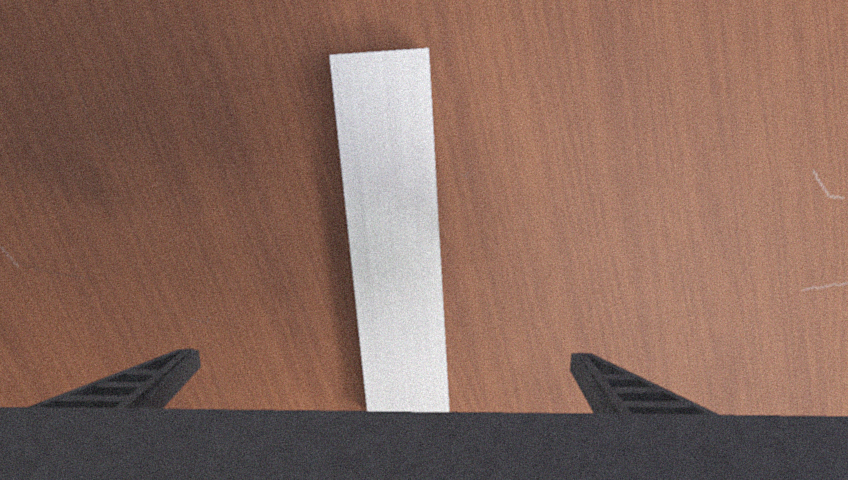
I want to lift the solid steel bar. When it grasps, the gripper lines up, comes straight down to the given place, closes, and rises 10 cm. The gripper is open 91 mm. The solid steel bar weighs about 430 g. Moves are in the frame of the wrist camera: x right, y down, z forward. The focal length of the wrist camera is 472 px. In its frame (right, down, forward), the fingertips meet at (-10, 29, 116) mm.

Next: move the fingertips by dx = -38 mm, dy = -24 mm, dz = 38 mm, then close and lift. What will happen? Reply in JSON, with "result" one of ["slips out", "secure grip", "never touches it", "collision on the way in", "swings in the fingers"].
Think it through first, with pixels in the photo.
Open fingertips: (139, 255) and (417, 257)
Their height above the table: 10 mm
Way in: a finger hits the solid steel bar at (421, 256).
Answer: {"result": "collision on the way in"}

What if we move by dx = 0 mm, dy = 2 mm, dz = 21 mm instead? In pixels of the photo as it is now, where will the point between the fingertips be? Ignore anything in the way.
(390, 349)

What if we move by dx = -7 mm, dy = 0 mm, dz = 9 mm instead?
(361, 352)

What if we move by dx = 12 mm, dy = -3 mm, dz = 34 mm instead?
(430, 322)

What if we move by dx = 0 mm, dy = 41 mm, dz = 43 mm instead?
(395, 448)

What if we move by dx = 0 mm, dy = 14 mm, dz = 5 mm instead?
(386, 407)

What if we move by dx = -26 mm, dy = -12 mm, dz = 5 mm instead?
(286, 307)
